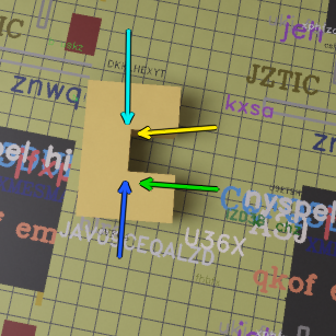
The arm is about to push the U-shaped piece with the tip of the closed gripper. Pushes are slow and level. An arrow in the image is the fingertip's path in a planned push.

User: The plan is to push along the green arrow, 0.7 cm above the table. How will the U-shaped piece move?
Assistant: It slides, and turns clockwise by about 20° (seen from above).
